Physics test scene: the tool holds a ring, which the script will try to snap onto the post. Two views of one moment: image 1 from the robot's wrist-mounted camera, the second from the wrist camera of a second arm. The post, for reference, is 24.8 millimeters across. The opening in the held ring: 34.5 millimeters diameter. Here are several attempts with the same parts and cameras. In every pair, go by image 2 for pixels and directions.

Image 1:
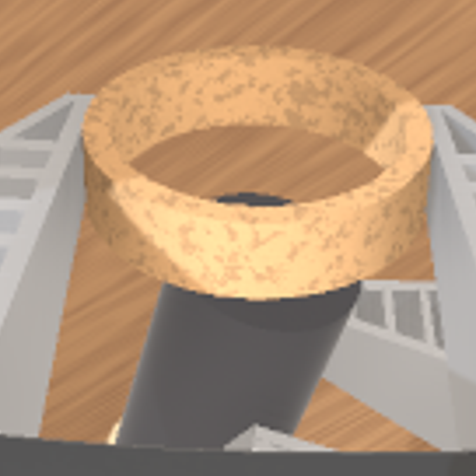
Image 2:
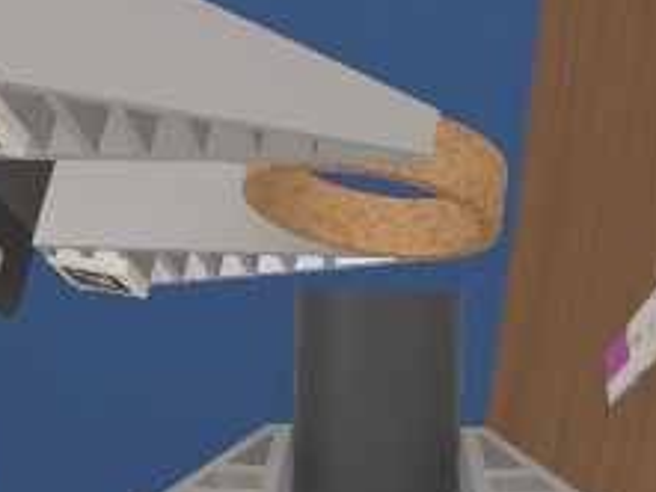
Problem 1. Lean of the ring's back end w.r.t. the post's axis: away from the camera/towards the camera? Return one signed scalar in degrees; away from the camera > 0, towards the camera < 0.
+13

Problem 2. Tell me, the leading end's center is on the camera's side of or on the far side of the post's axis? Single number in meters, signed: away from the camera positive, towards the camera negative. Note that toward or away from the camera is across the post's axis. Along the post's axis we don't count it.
+0.005

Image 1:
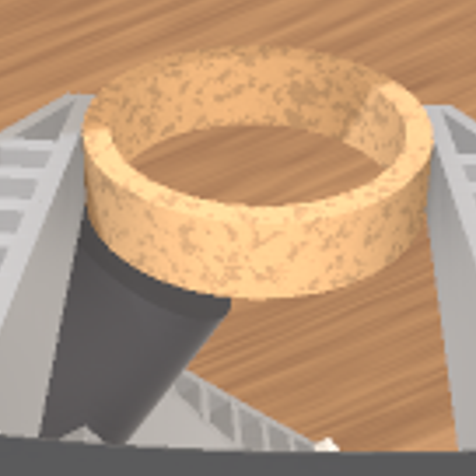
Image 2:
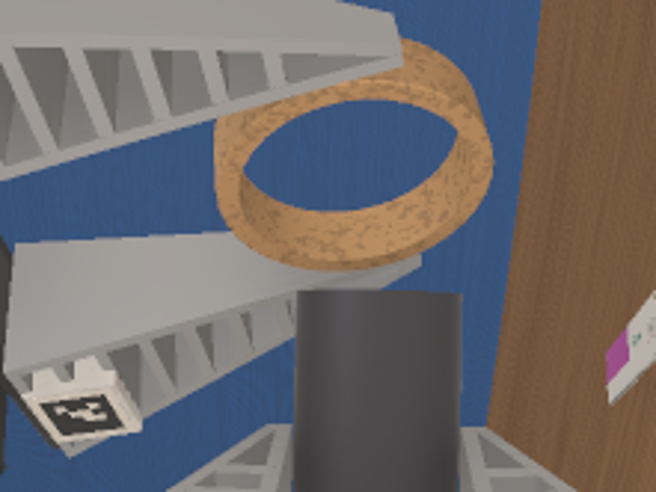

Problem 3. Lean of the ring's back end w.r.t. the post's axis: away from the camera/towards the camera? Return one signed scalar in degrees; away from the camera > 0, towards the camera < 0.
+33

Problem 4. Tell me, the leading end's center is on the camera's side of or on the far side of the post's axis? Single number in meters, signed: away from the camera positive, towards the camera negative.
-0.006

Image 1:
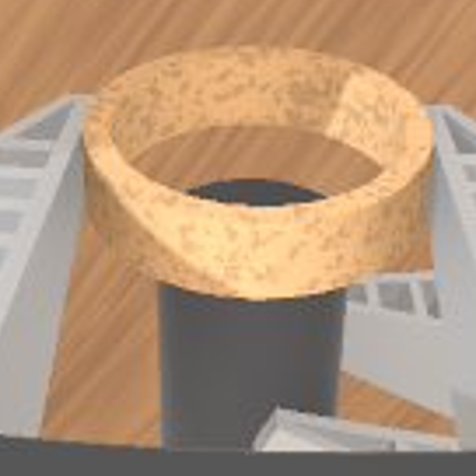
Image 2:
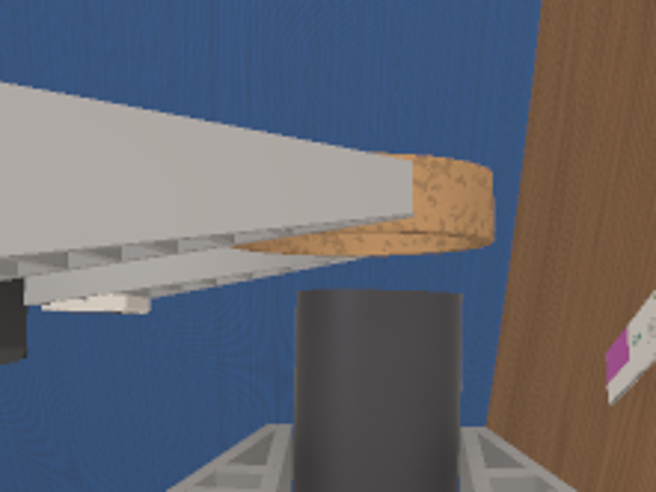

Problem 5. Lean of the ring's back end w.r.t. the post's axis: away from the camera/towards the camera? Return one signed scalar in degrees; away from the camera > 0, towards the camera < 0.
0

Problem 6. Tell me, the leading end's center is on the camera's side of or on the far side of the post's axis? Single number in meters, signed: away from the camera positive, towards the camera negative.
0.000
